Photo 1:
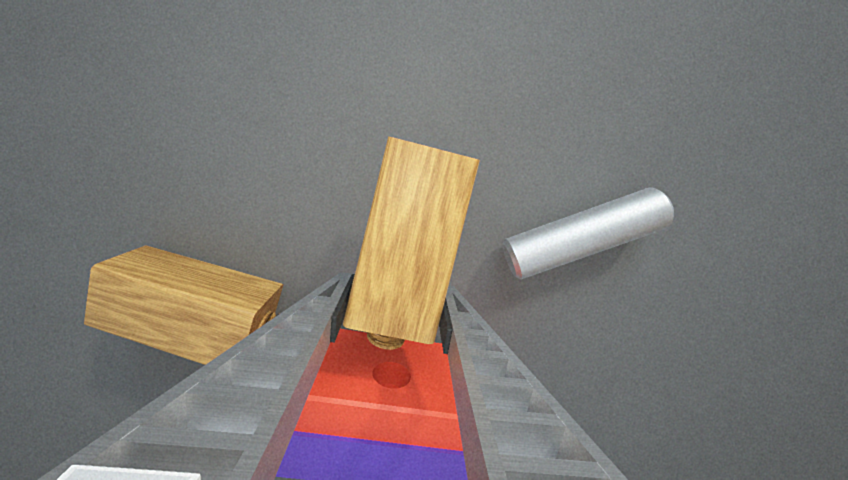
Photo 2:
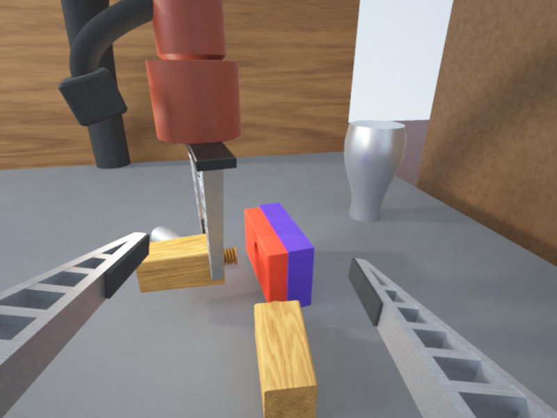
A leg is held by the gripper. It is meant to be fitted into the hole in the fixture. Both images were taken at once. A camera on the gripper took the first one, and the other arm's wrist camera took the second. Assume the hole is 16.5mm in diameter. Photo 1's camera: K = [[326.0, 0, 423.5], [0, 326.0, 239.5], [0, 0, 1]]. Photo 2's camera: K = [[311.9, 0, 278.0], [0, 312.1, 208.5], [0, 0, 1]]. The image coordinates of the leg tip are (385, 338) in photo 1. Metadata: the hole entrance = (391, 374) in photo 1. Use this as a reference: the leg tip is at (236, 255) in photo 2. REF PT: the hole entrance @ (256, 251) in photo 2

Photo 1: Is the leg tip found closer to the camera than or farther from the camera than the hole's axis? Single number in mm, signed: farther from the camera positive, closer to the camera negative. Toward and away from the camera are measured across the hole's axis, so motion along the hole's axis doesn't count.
-3
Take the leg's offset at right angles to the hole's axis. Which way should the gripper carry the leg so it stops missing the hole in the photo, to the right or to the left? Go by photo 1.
It should carry it to the right.
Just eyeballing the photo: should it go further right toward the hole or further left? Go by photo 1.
It should go further right.
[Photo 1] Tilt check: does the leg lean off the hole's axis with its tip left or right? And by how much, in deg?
3 degrees left
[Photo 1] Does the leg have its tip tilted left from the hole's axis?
Yes
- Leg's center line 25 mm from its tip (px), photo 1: (399, 282)
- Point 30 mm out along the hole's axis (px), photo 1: (403, 312)
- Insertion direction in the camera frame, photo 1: [-0.19, 0.95, 0.27]
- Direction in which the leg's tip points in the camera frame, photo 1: [-0.24, 0.93, 0.26]
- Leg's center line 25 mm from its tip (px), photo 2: (206, 259)
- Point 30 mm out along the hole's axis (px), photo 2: (222, 256)
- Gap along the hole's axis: 19 mm
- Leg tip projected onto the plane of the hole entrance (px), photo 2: (258, 251)
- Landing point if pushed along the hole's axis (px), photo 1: (378, 377)
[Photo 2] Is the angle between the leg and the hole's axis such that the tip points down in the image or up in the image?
Down
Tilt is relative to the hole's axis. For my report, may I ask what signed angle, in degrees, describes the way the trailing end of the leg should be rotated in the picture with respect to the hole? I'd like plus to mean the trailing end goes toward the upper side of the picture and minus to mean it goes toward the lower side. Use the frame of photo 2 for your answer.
-2°
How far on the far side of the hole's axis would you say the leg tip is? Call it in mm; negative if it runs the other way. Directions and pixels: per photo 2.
-6
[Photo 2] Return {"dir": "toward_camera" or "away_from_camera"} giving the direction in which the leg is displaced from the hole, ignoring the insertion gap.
{"dir": "toward_camera"}
